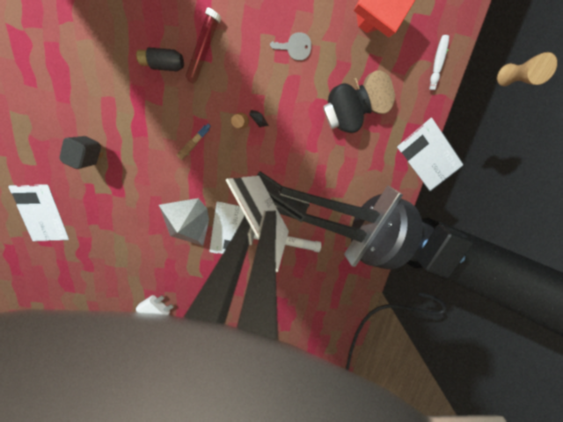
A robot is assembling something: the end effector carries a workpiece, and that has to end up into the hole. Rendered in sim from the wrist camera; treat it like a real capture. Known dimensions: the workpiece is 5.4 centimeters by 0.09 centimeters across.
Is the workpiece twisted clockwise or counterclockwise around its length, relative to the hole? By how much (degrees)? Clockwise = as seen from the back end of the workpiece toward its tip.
28 degrees clockwise

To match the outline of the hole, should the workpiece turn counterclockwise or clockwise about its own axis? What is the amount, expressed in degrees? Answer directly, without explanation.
28 degrees counterclockwise

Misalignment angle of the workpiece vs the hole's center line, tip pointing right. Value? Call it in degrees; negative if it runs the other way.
-3

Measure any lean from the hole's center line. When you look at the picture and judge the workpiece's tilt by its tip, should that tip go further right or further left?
The tip should go further right.

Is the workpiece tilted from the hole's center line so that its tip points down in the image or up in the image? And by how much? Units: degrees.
7 degrees down

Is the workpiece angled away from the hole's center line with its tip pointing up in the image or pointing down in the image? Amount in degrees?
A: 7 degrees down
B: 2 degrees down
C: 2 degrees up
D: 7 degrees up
A

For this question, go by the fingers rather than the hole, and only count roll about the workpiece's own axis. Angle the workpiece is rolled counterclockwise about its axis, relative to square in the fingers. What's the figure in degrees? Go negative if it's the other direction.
24
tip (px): [273, 204]
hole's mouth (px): [275, 201]
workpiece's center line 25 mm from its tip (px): [269, 208]
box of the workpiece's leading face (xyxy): [258, 177, 287, 230]
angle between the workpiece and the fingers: 12 degrees

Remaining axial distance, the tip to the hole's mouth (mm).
Hard to tell from this far: about 0 to 21 mm. A closer look would settle it.
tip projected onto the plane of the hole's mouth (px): [275, 201]
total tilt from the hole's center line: 8 degrees
